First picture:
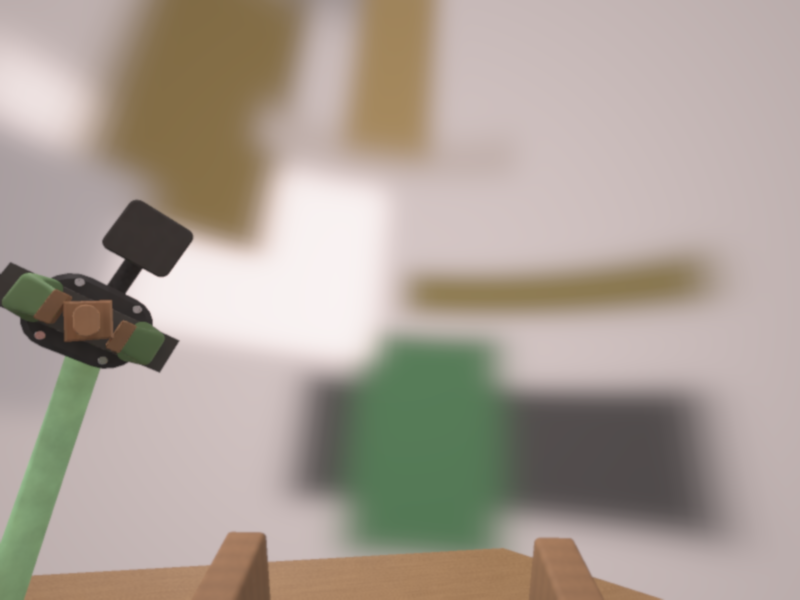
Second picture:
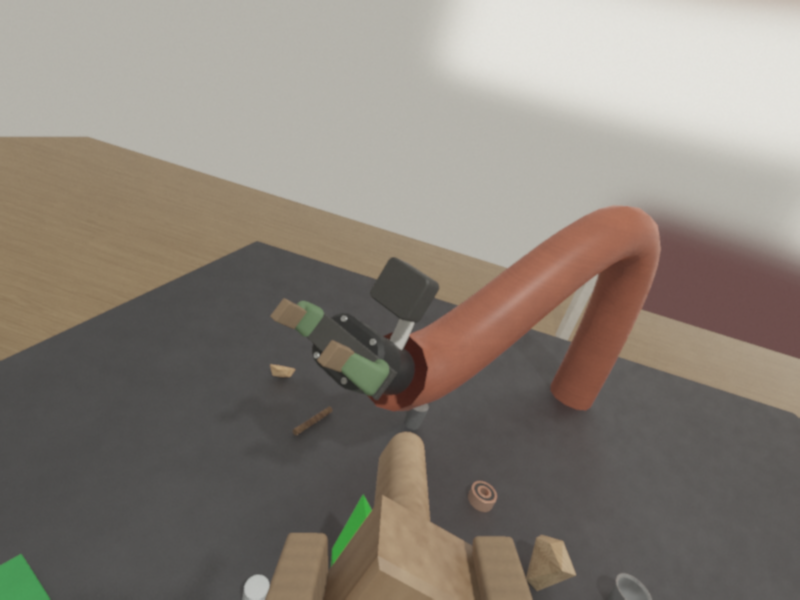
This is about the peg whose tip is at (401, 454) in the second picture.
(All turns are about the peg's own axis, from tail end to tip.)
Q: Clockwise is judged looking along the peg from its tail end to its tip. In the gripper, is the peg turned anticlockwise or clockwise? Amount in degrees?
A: clockwise, 32°
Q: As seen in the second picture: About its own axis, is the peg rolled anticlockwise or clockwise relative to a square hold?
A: clockwise
